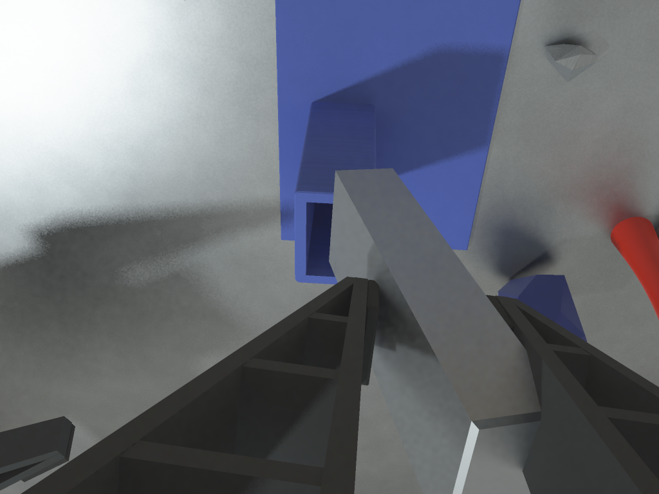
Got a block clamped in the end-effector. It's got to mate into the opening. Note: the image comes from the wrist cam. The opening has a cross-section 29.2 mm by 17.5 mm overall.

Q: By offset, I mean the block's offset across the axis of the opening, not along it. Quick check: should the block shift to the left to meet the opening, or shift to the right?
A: It should shift to the left.
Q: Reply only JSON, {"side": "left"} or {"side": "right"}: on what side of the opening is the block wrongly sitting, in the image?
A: {"side": "right"}
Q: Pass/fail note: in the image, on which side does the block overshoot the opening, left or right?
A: Right
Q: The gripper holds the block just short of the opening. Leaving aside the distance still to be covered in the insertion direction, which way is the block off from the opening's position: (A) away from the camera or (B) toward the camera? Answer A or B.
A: B
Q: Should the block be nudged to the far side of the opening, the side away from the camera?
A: Yes
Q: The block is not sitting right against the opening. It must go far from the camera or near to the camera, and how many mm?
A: Far from the camera, by 27 mm.
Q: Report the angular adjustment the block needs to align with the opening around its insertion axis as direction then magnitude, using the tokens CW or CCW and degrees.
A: CCW 2
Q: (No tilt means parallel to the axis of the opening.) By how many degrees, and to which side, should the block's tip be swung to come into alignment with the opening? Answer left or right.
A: 16 degrees, right
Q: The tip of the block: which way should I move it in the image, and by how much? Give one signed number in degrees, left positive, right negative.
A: -16°
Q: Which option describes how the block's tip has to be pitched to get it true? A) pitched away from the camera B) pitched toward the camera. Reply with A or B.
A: B
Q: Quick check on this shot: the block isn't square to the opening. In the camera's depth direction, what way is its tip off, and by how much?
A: Away from the camera, 6°
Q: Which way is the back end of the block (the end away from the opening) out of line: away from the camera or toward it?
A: Toward it
